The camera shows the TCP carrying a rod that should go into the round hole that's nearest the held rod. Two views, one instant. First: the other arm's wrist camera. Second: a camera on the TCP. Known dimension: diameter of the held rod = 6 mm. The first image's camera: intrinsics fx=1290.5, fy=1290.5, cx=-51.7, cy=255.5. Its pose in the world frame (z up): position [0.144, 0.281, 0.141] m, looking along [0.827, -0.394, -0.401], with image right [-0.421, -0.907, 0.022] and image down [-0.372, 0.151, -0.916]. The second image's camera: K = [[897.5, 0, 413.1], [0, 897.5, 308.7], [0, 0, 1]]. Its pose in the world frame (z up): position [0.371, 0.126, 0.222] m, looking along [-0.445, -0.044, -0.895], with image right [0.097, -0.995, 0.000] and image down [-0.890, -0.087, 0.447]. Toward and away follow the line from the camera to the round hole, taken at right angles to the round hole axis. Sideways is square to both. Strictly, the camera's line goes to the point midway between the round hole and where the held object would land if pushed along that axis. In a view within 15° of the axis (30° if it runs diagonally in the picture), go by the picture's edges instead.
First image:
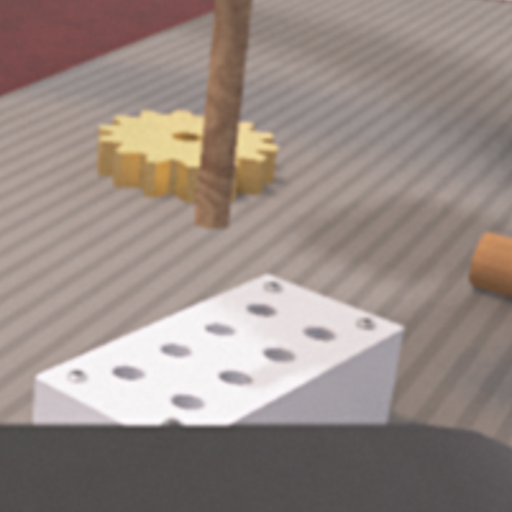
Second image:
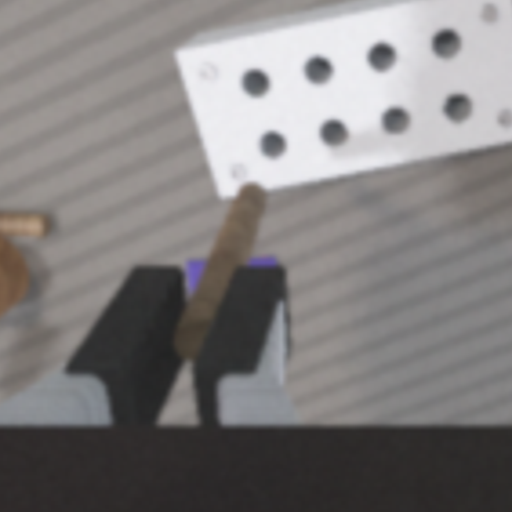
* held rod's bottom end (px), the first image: (211, 224)
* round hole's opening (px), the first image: (188, 400)
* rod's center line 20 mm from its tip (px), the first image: (222, 109)
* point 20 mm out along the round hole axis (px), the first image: (199, 302)
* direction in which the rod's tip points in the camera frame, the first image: [-0.04, 0.96, 0.28]
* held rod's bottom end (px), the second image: (252, 196)
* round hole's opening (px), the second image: (272, 145)
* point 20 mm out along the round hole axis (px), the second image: (259, 173)
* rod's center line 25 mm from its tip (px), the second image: (239, 232)
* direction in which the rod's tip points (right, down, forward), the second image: [-0.08, -0.35, 0.93]
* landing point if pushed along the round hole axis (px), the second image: (276, 145)
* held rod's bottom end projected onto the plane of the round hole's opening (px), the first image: (191, 399)
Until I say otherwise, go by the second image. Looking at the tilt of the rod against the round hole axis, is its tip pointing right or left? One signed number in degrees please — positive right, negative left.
-1
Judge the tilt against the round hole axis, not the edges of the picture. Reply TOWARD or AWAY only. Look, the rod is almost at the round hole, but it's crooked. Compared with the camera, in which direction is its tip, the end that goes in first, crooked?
AWAY
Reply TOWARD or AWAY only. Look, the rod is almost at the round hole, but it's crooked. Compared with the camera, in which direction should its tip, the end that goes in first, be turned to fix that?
TOWARD
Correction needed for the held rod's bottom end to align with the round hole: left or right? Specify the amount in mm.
left, 1 mm
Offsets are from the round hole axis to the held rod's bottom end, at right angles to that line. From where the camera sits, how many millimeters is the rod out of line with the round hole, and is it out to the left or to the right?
1 mm, to the right
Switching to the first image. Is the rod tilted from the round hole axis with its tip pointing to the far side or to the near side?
near side
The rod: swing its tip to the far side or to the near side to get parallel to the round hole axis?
far side
